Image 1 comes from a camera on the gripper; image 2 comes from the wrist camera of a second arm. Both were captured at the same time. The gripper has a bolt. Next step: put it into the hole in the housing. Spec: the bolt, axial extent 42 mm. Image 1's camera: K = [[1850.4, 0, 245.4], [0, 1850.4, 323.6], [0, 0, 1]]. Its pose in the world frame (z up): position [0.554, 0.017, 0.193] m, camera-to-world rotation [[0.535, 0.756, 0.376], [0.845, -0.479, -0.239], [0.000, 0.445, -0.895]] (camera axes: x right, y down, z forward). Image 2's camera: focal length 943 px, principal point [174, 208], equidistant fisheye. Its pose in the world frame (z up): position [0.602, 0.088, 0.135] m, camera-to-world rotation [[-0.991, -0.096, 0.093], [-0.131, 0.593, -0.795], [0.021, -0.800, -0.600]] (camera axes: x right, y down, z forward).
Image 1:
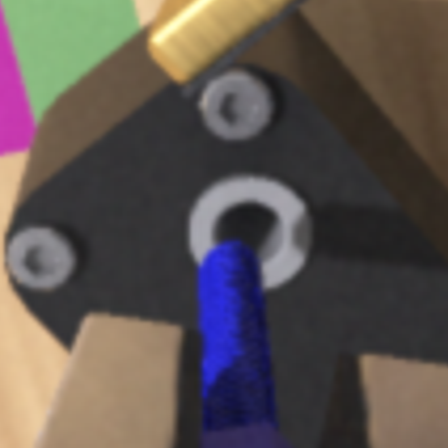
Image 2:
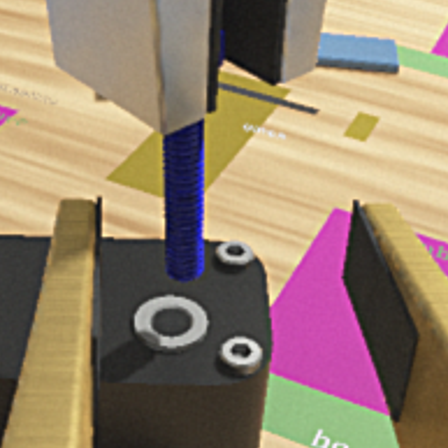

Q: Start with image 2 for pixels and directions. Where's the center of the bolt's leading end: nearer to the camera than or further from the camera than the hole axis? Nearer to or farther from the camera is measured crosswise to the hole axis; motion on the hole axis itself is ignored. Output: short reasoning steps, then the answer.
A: Image 2: tip at [184, 270], hole at [170, 320]
Image 1: tip at [230, 270], hole at [250, 235]
Let g be the gap along the axis, d the offset away from image 2's camera, and s the offset to the right in image 2
s ≈ 1.9 mm
In image 2 it looks 7.9 mm out along the axis: 0.72 g + 0.69 d - 0.01 s = 7.9
In image 1 it looks -1.8 mm across the axis (right is positive): -0.79 d - 0.62 s = -1.8
Solving: g = 10.2 mm, d = 0.8 mm
Answer: Further
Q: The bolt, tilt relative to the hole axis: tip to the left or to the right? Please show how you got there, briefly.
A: Tip at [184, 270]
20 mm back along its center line: [183, 165]
If it were straight, that would be at [188, 164]
The difference has a component of 4.4 px to the left
At about 7.0 px/mm, that's 4.4 / 7.0 = 0.6 mm
Its rear end leans asin(0.6 / 20) = 2° that way, so its tip points to the right
Answer: Right
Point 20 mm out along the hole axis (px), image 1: [250, 327]
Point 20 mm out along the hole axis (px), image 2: [173, 223]
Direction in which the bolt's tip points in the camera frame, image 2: [0.01, 0.79, 0.61]
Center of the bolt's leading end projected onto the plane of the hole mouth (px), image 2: [182, 317]
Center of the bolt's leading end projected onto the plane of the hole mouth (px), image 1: [231, 226]
